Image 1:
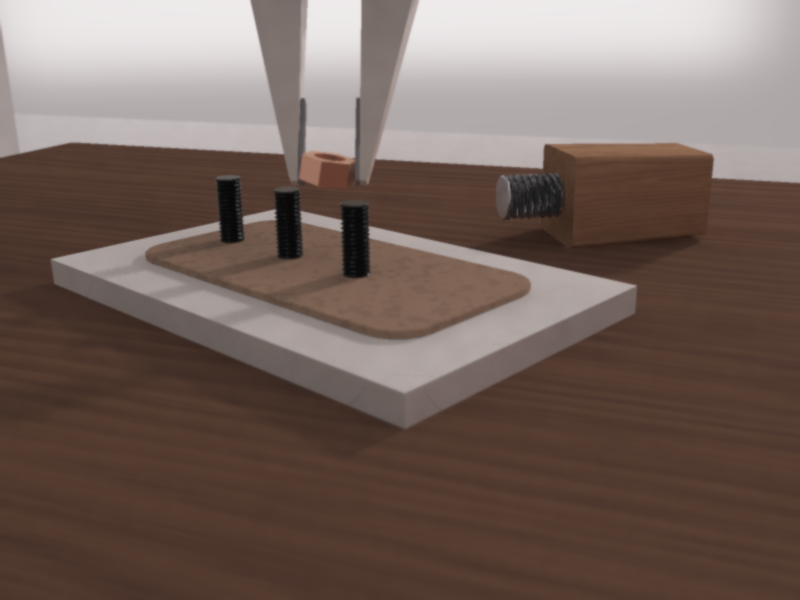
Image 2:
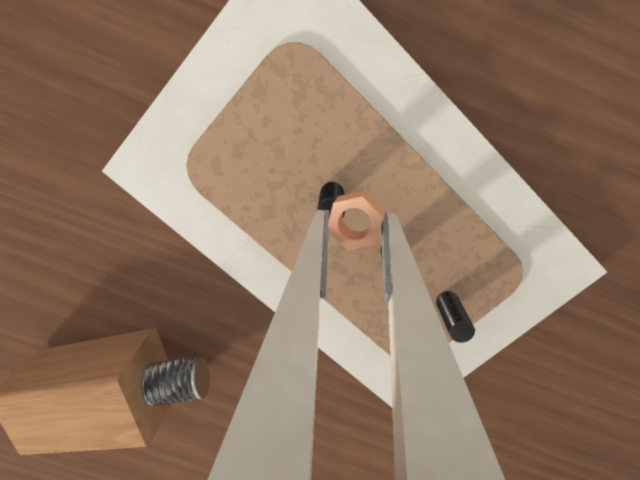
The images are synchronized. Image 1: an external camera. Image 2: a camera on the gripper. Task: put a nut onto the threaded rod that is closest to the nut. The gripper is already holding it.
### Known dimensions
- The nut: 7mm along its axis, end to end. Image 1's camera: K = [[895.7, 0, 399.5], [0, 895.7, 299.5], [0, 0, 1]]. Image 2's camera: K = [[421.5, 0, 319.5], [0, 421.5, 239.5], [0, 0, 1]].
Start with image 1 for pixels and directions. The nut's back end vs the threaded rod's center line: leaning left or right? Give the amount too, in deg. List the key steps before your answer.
Leading end at (326, 182)
10 mm back along its center line: (331, 145)
If it were straight, that would be at (324, 144)
The difference has a component of 6.9 px right
At about 3.84 px/mm, that's 6.9 / 3.84 = 1.8 mm
Its back end leans asin(1.8 / 10) = 10° that way, so its leading end points left
So: Right, 10 degrees
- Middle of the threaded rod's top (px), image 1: (354, 202)
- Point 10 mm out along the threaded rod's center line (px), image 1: (353, 165)
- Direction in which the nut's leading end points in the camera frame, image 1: [-0.17, 0.93, 0.32]
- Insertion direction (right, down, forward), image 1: [0.01, 0.95, 0.32]
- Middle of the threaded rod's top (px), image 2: (331, 211)
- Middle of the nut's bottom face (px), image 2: (358, 216)
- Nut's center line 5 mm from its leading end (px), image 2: (355, 221)
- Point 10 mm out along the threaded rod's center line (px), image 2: (330, 223)
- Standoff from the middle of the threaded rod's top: 5.7 mm
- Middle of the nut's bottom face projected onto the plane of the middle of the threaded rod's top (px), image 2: (357, 209)
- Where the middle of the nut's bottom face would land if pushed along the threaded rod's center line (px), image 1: (327, 203)
